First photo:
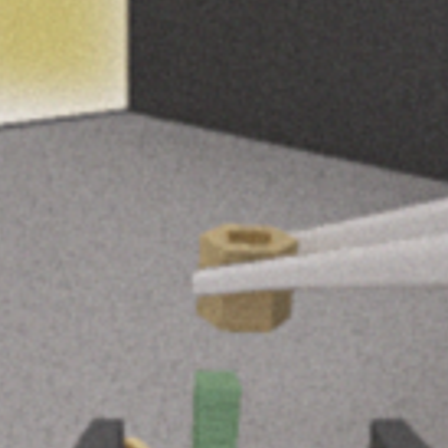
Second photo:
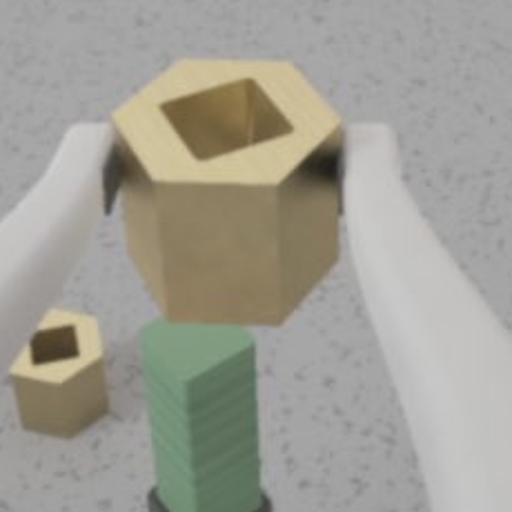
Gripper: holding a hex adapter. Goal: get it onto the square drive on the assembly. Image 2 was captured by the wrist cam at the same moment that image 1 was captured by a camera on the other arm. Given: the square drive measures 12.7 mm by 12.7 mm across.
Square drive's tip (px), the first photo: [217, 379]
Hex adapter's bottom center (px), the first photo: [243, 316]
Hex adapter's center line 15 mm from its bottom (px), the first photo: [247, 267]
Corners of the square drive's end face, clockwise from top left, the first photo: [194, 371], [233, 369], [242, 388], [201, 389]
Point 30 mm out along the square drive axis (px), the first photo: [223, 284]
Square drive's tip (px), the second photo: [196, 335]
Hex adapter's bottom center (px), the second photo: [233, 259]
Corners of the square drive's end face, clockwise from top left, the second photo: [135, 329], [208, 291], [258, 341], [183, 382]
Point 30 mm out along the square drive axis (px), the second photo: [184, 175]
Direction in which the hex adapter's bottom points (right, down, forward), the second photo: [0.00, 0.80, 0.60]
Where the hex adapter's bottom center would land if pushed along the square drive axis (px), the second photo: [238, 357]
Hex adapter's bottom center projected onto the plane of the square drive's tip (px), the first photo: [239, 375]
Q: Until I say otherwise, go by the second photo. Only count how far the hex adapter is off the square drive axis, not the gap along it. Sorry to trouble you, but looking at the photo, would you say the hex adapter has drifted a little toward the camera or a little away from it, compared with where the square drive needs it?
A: toward
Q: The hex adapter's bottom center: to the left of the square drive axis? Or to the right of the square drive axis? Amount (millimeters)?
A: Right, 6 mm
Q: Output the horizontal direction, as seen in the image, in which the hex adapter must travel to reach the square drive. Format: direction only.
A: left
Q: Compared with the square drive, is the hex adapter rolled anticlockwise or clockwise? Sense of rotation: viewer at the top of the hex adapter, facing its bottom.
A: Clockwise
